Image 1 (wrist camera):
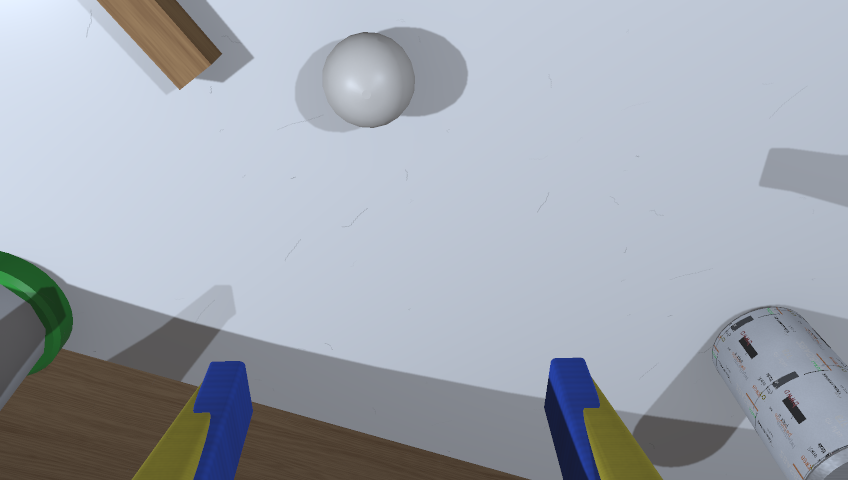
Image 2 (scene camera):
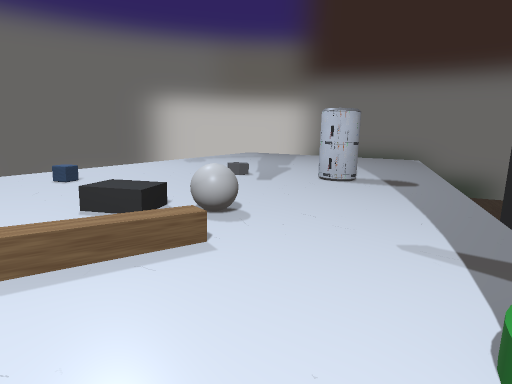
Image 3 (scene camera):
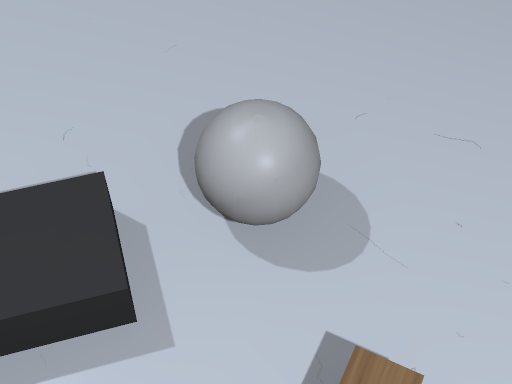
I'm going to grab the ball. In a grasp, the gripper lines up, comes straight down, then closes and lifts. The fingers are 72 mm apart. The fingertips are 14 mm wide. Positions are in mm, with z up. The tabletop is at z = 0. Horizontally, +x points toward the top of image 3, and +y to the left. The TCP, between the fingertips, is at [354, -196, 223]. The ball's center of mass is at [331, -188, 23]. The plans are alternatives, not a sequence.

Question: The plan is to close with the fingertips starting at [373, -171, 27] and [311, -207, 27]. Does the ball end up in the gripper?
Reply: Yes

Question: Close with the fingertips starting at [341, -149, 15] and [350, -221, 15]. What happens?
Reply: It's held firmly, and lifts cleanly.

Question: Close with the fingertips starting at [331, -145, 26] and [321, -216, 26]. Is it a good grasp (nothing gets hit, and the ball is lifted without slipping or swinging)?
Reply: Yes

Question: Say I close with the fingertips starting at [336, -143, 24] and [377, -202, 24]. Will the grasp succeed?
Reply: No.

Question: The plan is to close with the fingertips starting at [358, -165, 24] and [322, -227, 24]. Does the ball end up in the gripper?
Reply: Yes.

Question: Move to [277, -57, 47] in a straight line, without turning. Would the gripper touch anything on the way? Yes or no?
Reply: No
